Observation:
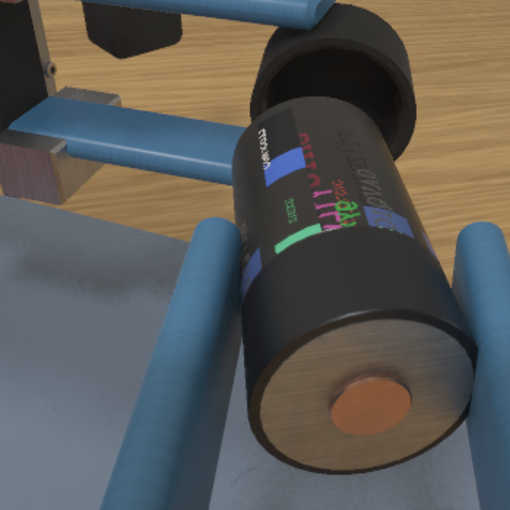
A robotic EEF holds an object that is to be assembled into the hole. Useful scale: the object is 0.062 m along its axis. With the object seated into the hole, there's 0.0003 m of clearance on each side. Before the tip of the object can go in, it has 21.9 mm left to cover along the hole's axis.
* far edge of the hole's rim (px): (327,174)
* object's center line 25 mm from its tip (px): (328,238)
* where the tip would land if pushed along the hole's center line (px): (315,115)
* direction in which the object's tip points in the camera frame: [-0.18, -0.50, 0.84]
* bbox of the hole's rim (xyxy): [263, 51, 403, 174]
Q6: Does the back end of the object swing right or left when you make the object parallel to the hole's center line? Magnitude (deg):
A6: 10.8° left
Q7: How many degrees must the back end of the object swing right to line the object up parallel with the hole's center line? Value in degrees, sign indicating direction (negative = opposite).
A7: -10.8
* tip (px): (310,165)
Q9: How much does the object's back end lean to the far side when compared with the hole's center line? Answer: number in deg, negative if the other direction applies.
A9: -1.4
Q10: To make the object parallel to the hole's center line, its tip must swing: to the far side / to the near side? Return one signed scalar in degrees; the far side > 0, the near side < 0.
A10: -1.4
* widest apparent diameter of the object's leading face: 156 px
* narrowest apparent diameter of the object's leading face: 130 px
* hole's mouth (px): (333,116)
